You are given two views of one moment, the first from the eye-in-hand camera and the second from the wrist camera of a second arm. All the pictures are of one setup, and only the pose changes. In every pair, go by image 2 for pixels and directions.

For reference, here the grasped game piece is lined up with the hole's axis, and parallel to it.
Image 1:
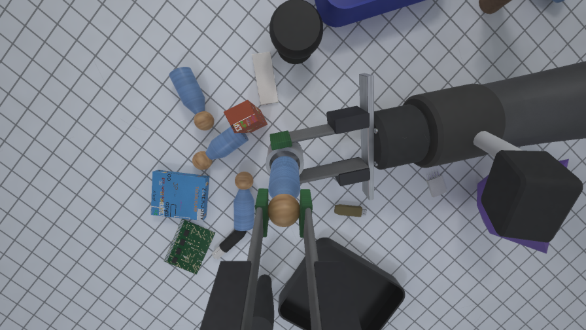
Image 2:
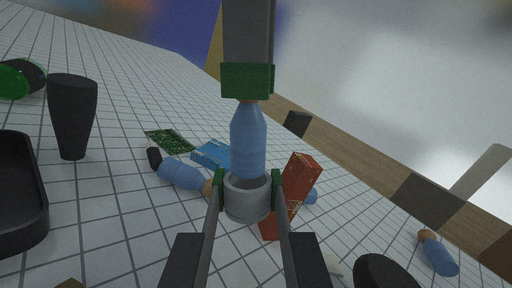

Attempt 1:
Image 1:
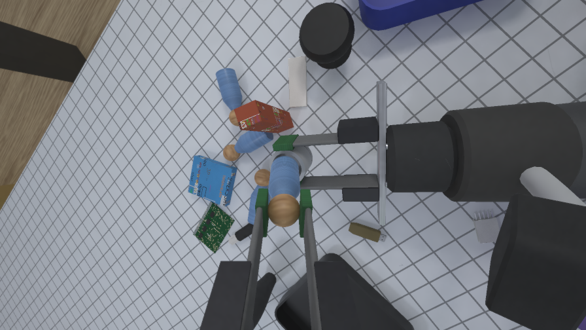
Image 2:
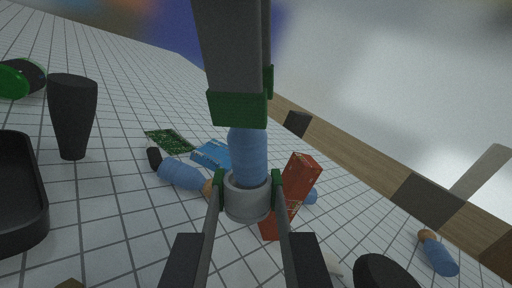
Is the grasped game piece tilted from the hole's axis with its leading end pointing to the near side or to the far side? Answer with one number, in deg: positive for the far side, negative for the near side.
20
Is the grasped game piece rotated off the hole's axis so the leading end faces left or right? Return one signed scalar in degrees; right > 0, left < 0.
4
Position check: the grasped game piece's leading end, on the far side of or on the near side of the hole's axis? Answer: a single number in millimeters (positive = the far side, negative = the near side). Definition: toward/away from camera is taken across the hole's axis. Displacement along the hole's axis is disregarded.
-0.4
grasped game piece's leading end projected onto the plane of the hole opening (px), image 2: (250, 178)
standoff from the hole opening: 5.1 mm

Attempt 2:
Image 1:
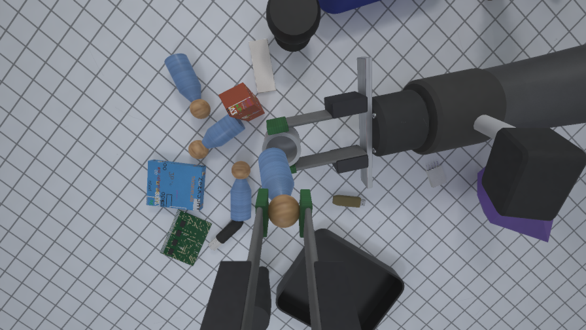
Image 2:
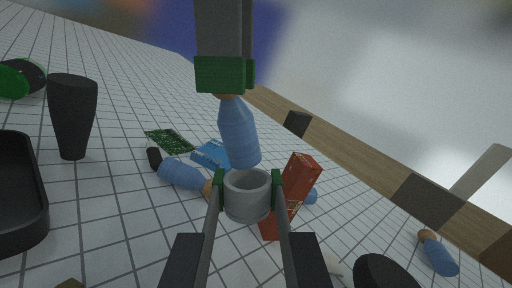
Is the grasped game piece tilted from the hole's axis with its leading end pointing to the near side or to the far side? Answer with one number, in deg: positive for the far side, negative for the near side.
9
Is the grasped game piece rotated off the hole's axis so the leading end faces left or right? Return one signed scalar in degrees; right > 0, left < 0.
13
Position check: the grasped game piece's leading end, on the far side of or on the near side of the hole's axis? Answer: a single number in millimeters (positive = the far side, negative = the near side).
8.5
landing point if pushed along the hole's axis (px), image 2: (245, 172)
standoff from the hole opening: 11.2 mm

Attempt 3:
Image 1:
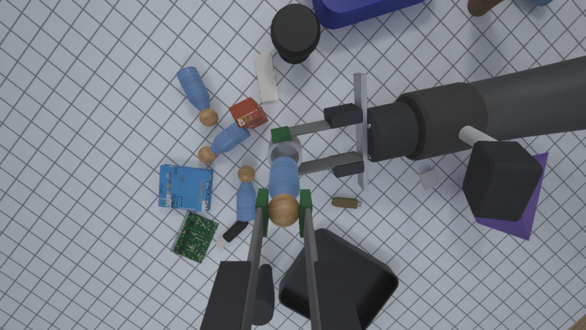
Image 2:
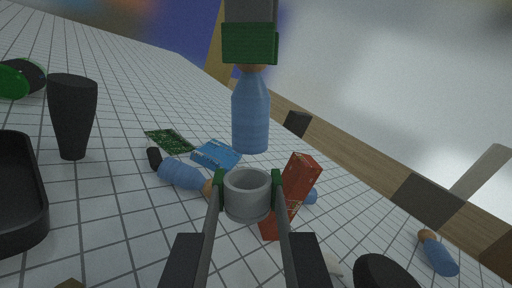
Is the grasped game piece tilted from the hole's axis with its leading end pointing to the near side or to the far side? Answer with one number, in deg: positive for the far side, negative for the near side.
1
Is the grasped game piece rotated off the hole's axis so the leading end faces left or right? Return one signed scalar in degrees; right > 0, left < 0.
0
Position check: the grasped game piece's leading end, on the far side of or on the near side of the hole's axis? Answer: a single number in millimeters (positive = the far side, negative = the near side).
0.1
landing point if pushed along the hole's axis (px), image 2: (249, 178)
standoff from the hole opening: 25.0 mm

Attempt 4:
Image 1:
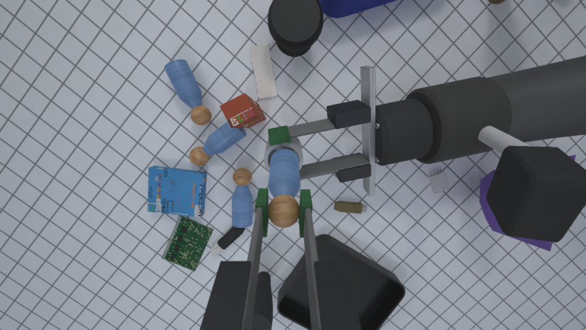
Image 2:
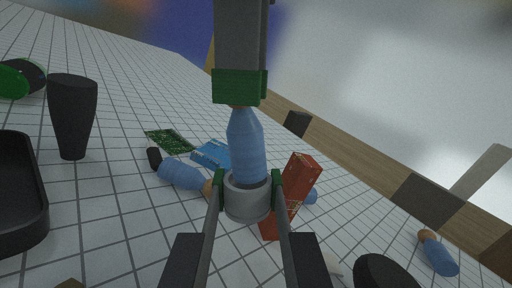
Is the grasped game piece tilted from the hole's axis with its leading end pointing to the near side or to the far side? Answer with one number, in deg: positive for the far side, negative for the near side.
-1
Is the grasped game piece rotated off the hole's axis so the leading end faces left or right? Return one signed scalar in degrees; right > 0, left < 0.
7
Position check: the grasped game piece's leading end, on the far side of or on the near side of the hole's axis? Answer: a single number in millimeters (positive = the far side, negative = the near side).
-1.6
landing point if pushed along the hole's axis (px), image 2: (250, 179)
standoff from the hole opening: 3.6 mm
